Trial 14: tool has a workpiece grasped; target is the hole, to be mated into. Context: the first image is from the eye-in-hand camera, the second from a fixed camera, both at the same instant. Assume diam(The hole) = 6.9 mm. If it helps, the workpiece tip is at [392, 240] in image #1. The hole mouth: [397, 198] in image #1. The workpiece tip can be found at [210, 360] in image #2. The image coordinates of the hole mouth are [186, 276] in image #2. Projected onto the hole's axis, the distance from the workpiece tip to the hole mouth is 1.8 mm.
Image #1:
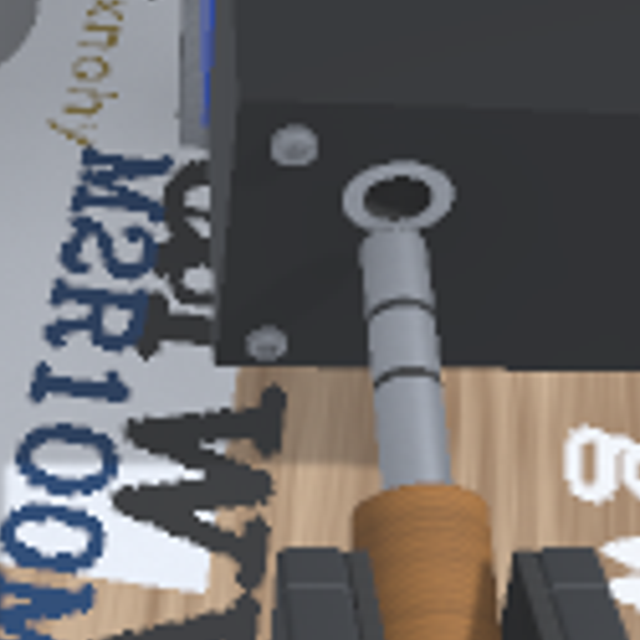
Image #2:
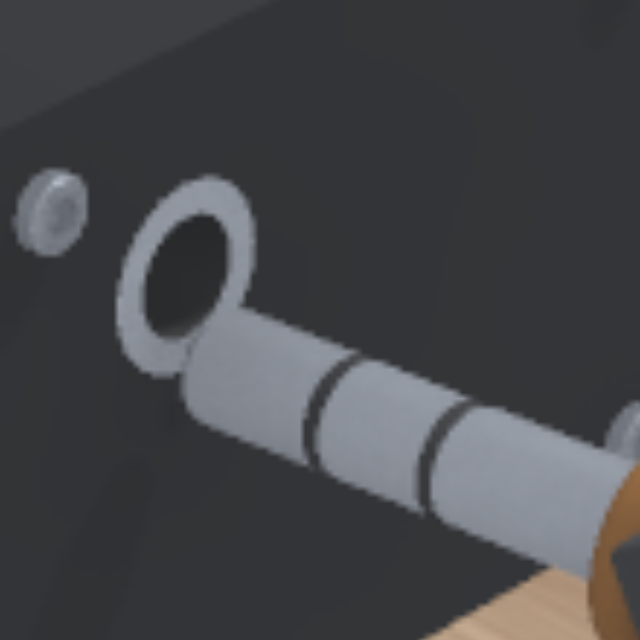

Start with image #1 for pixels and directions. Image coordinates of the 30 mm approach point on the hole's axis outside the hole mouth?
[427, 475]
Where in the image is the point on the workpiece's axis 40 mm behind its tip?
[428, 621]
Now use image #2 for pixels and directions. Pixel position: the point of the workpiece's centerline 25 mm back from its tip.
[587, 512]
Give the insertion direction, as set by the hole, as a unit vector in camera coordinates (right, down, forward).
[-0.73, -0.30, 0.62]
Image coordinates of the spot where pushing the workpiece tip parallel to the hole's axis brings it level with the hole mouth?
[185, 350]
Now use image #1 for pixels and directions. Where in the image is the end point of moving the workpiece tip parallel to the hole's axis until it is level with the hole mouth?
[390, 225]
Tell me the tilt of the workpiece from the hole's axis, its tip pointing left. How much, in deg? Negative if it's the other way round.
0
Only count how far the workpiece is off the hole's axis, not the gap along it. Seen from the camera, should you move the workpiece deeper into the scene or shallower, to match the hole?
Shallower
